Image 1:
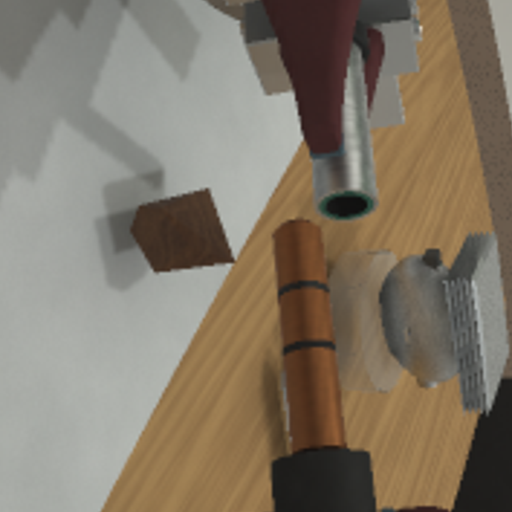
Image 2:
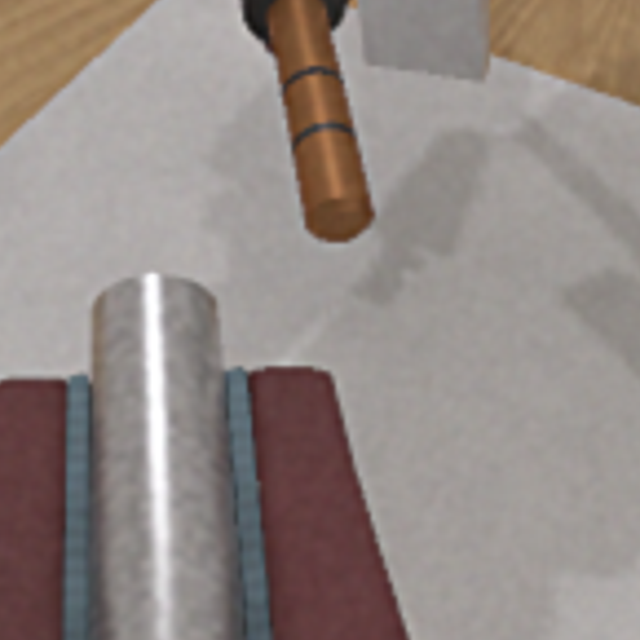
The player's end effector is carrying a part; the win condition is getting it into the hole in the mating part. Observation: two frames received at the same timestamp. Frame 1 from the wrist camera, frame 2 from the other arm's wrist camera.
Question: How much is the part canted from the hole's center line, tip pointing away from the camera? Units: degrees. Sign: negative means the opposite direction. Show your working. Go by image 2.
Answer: Tip at x=341, y=228
20 mm back along its center line: x=309, y=72
If it were straight, that would be at x=310, y=80
The difference has a component of 8.0 px nearer to the camera
At about 7.44 px/mm, that's 8.0 / 7.44 = 1.1 mm
Its rear end leans asin(1.1 / 20) = 3° that way, so its tip points further from the camera
Answer: 3
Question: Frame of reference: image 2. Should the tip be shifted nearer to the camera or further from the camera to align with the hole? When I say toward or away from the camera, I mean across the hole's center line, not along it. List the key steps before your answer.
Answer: Image 2: tip at x=341, y=228, hole at x=154, y=315
Image 1: tip at x=296, y=227, hole at x=346, y=205
Let g be the gap along the axis, d the offset away from image 2's camera, and s the offset to the right in image 2
s ≈ 16.2 mm
In image 2 it looks 6.8 mm out along the axis: 0.8 g - 0.6 d + 0.07 s = 6.8
In image 1 it looks -6.6 mm across the axis (right is positive): -1.0 d - 0.01 s = -6.6
Solving: g = 11.9 mm, d = 6.4 mm
Answer: Nearer
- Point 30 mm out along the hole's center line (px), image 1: x=359, y=393
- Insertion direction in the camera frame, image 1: [-0.03, -0.92, 0.39]
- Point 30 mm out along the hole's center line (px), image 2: x=144, y=65
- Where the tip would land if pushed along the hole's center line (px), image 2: x=362, y=336
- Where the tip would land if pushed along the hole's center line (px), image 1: x=293, y=150
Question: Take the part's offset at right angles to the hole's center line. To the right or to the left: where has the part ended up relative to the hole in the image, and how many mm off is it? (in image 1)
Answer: To the left, 7.2 mm
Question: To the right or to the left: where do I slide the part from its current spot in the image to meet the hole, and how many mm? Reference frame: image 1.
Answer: To the right, 7.2 mm
